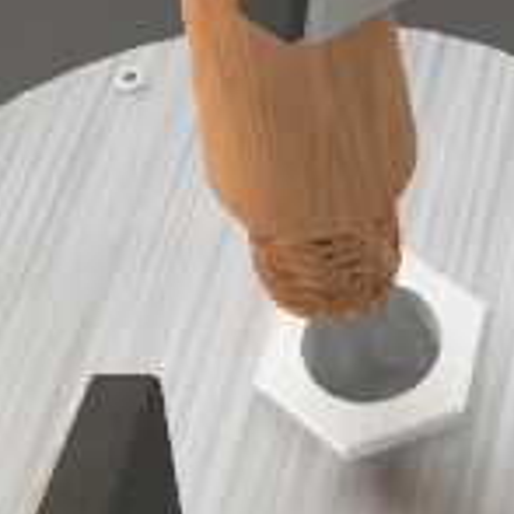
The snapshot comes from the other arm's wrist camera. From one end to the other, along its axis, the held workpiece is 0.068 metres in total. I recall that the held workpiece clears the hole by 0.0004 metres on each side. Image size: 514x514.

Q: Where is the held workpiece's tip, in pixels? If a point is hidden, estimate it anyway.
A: (329, 263)
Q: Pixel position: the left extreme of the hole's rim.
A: (302, 359)
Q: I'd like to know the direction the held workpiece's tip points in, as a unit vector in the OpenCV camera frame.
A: [-0.02, 0.52, 0.85]
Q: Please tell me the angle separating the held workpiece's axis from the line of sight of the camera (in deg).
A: 33.1
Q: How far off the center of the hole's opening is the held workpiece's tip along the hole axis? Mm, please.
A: 17.9 mm
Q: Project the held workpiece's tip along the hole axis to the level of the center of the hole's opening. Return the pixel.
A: (352, 347)
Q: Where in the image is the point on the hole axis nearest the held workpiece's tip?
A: (349, 256)
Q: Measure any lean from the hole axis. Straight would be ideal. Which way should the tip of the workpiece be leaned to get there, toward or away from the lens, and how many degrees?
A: Toward the lens, 2.2°
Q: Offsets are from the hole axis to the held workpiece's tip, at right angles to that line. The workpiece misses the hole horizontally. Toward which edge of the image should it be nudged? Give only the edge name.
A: right
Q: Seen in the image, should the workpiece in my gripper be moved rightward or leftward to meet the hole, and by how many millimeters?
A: Rightward, 2.3 mm
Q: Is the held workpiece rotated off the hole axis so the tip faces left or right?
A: left
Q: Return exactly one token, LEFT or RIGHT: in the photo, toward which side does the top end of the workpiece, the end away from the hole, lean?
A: RIGHT
